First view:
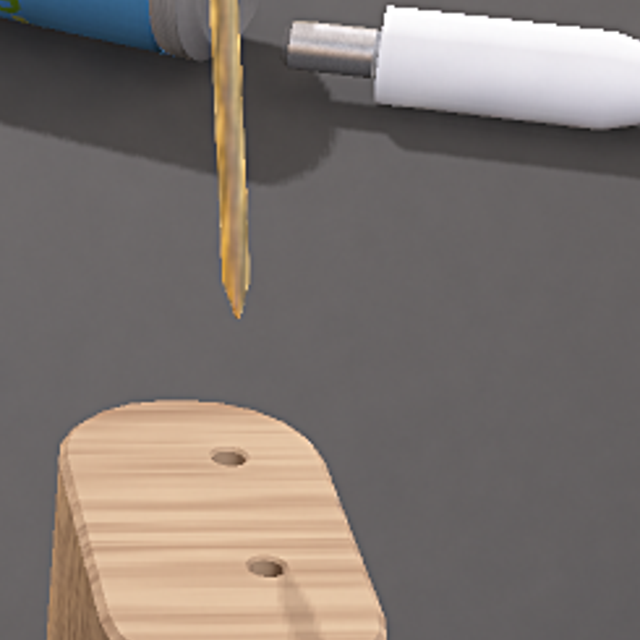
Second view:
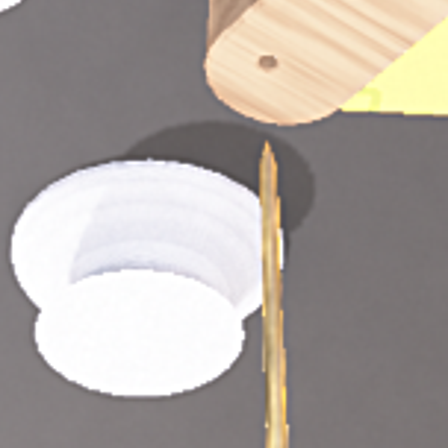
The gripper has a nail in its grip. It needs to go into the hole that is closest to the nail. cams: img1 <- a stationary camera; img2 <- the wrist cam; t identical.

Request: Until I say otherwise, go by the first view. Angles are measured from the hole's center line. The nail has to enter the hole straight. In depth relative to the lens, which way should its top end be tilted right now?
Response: Toward the lens
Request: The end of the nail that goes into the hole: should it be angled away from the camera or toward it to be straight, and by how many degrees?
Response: Away from the camera, 3°
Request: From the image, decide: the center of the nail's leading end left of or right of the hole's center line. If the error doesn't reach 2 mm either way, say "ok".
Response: ok
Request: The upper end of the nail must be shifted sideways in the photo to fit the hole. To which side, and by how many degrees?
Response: Right, 7°
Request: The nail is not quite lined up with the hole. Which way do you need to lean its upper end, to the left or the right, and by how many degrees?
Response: To the right, 7°
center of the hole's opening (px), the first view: [229, 456]
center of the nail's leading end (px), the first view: [237, 318]
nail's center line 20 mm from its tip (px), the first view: [226, 65]
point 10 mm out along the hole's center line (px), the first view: [240, 339]
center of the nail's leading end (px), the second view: [267, 142]
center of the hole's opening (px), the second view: [267, 63]
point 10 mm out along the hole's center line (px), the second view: [267, 128]
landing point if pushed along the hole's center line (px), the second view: [267, 66]
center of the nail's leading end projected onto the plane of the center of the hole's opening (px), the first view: [224, 454]
